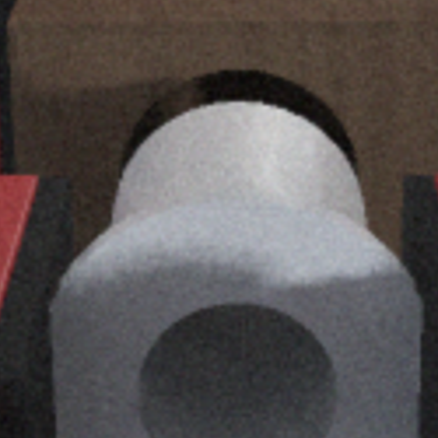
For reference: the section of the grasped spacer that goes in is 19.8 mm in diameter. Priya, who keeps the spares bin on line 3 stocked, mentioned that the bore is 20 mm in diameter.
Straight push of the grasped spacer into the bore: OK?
Yes. It's lined up and straight, so push it straight in.
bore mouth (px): (239, 185)
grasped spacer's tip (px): (239, 221)
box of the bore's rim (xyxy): [119, 70, 358, 295]
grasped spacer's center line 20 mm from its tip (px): (238, 324)
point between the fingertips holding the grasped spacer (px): (238, 291)
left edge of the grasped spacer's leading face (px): (114, 220)
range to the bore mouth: 16.0 cm
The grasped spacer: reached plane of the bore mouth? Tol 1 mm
no
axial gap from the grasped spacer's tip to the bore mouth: 8 mm
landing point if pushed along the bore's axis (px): (239, 185)
